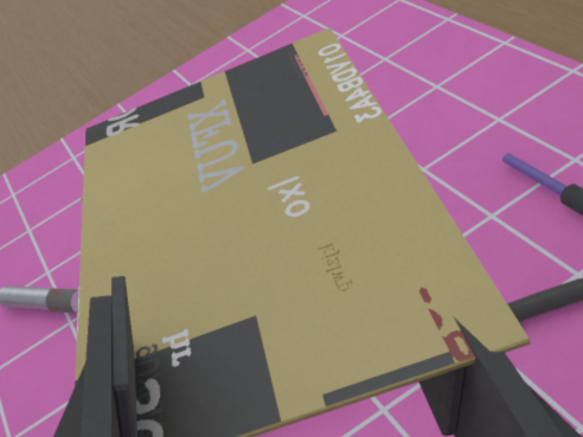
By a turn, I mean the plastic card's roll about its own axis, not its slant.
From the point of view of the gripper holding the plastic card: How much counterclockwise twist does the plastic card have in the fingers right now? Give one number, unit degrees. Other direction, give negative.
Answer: 19.2
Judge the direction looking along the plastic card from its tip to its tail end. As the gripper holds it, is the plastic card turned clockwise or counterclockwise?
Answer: Clockwise
